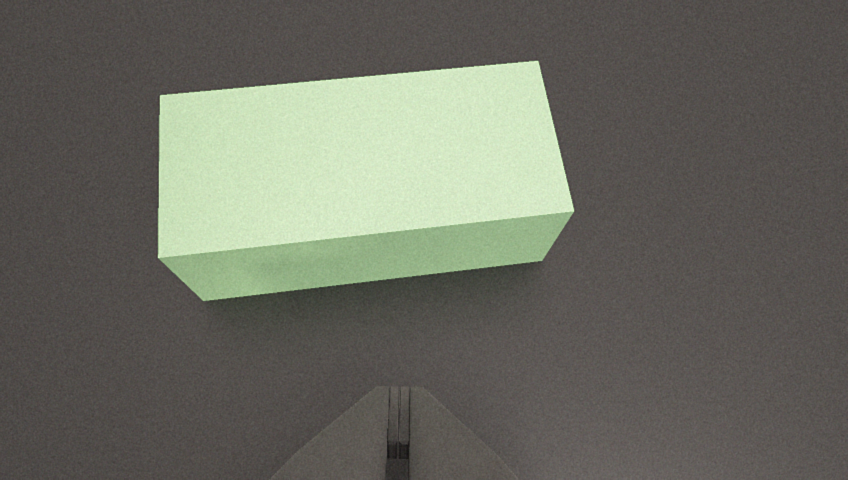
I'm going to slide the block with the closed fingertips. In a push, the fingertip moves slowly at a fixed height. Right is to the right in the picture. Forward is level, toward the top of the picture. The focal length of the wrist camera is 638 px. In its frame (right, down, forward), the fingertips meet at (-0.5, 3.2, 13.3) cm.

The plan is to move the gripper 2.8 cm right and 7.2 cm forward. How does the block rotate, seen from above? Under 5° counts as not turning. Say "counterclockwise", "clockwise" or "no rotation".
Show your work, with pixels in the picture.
The push goes from (399, 393) to (516, 101).
In the picture, it goes mostly up.
The center of mass is at (365, 184). Projected to the push's height, it's at (363, 164).
The push's line passes right of the center of mass.
Pushing up, right of the center of mass, turns it counterclockwise.
Answer: counterclockwise

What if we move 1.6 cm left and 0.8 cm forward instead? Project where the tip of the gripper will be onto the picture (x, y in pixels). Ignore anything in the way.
(326, 356)

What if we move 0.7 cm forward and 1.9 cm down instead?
(399, 376)

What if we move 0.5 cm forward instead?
(400, 368)

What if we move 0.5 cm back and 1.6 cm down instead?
(399, 425)
